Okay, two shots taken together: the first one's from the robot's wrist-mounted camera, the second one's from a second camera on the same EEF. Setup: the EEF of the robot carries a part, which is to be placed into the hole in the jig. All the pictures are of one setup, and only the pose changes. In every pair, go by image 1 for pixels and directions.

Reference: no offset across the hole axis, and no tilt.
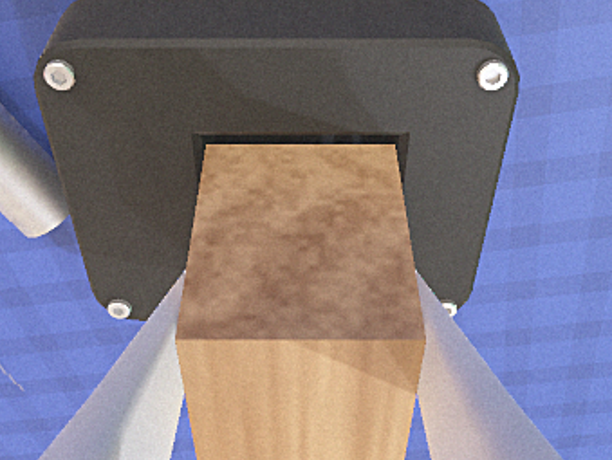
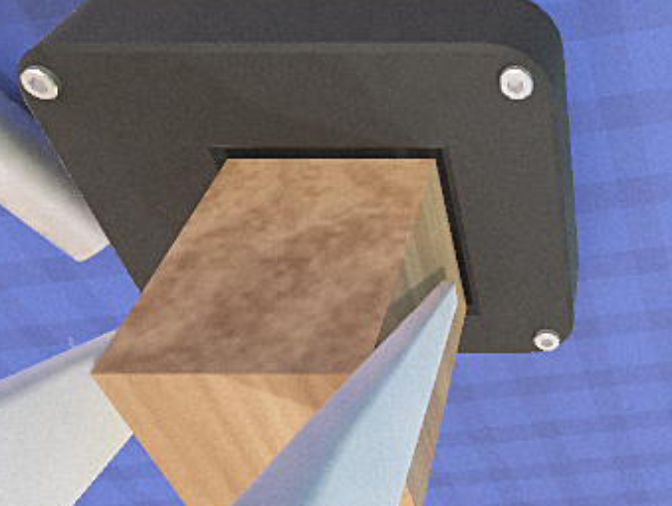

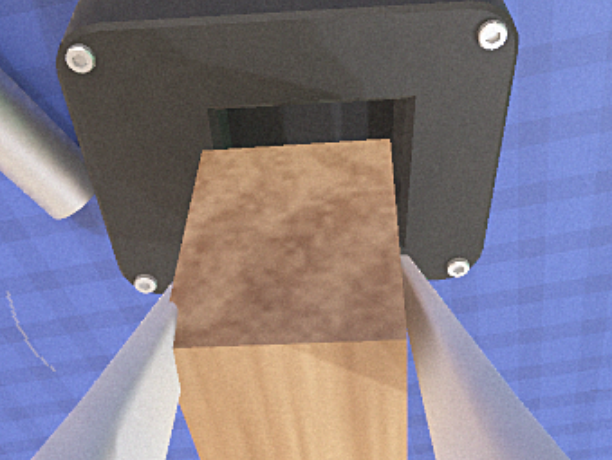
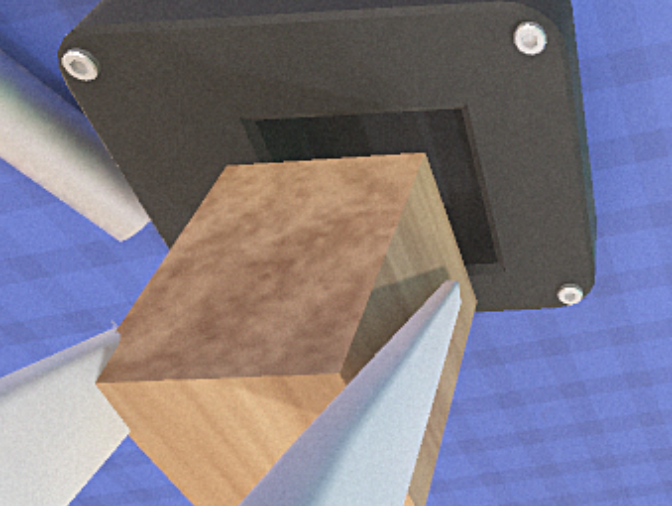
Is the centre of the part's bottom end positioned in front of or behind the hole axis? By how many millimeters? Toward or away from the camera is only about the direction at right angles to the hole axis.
behind, 0.3 mm
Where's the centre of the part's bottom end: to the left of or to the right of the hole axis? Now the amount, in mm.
left, 2.4 mm
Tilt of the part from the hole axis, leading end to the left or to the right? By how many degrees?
right, 3°
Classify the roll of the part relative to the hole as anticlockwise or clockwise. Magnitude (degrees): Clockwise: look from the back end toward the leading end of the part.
anticlockwise, 3°
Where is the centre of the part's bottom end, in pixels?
[304, 216]
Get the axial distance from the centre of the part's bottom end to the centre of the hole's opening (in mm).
9.6 mm

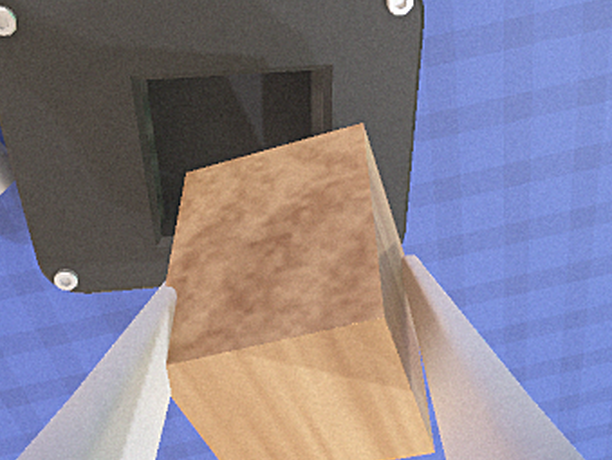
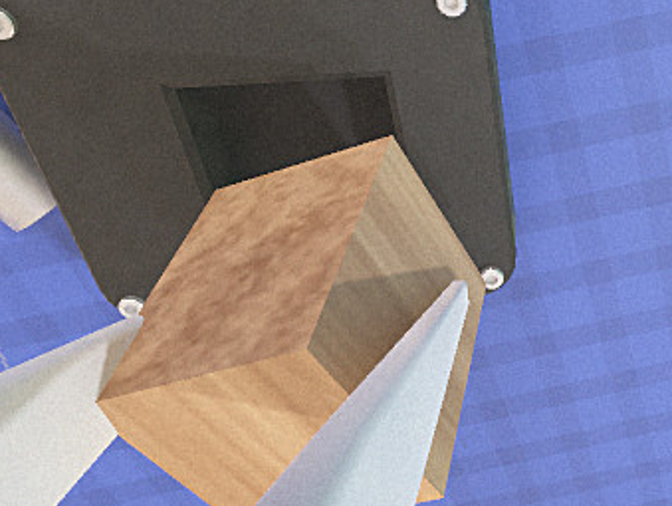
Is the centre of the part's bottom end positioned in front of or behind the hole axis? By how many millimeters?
behind, 6.6 mm
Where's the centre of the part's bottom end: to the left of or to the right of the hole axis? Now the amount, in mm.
right, 9.9 mm
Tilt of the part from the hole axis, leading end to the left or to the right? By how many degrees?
right, 9°
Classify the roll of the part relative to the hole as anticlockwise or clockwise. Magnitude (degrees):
anticlockwise, 18°
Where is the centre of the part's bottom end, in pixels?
[301, 217]
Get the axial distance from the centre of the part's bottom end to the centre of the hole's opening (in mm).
15.7 mm

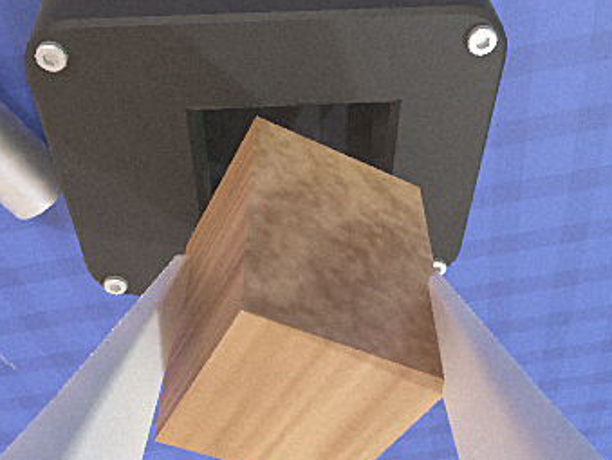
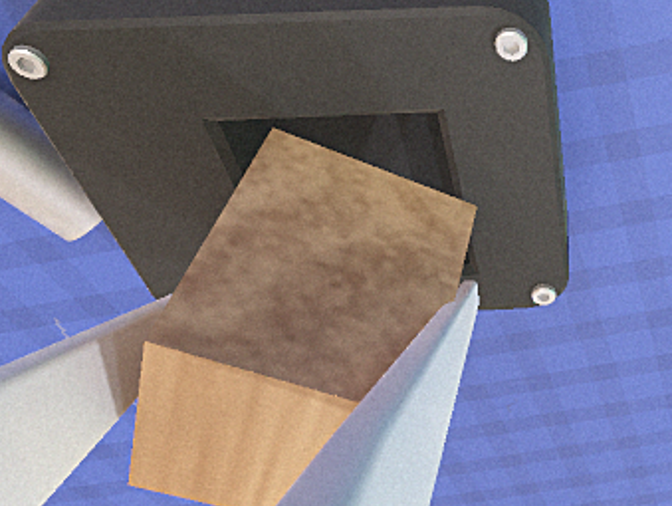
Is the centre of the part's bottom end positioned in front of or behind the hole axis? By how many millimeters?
behind, 2.6 mm
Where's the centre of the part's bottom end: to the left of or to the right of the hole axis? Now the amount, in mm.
right, 0.2 mm
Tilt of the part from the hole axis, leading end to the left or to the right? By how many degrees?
right, 4°
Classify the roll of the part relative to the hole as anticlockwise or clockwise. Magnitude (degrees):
clockwise, 27°
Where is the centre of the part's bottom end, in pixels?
[298, 217]
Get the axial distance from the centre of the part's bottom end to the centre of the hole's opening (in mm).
6.2 mm

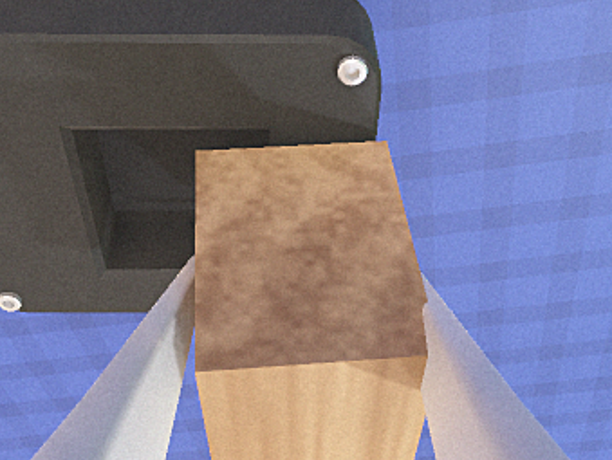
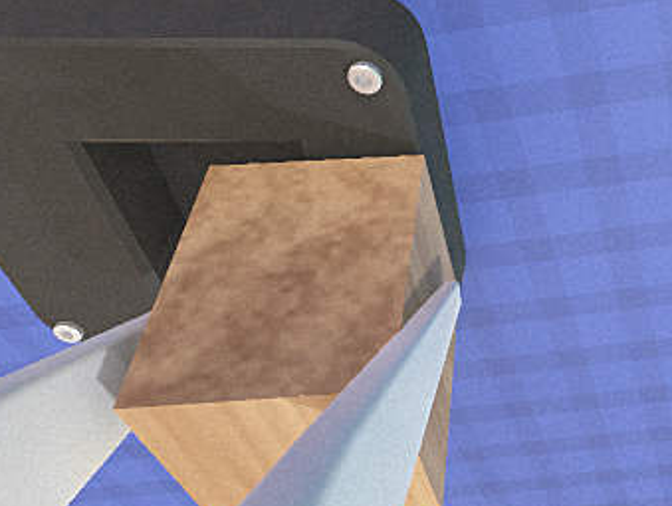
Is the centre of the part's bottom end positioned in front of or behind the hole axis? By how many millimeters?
in front, 2.8 mm
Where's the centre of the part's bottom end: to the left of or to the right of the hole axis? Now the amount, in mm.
right, 21.6 mm
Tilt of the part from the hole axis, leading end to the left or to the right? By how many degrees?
left, 4°
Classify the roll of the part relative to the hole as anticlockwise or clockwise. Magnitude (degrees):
anticlockwise, 1°
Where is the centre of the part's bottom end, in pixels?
[292, 214]
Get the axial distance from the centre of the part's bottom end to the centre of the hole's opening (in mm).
2.3 mm
